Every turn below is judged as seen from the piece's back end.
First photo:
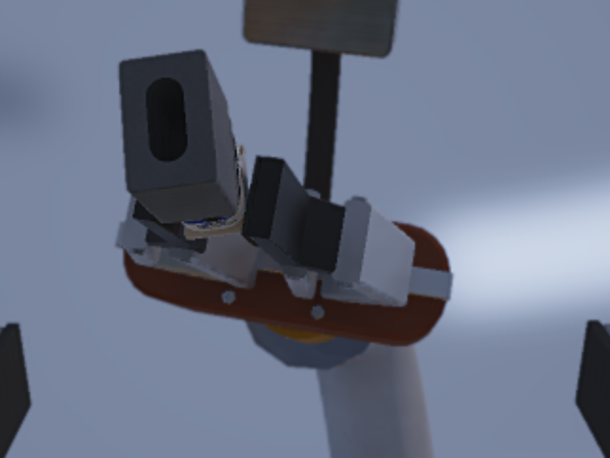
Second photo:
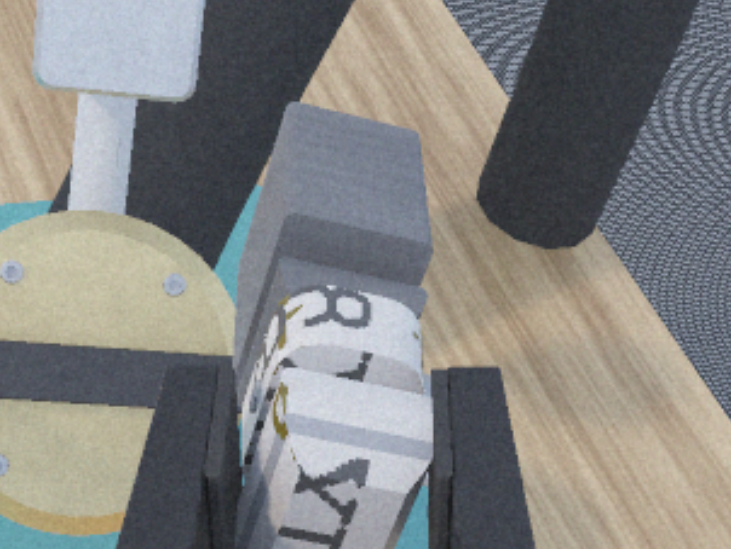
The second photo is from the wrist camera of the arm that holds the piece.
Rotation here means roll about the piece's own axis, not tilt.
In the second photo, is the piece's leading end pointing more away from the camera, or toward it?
away
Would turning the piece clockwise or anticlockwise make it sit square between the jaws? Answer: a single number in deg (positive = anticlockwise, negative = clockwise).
+17
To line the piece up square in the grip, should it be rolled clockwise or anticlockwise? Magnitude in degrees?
anticlockwise, 17°
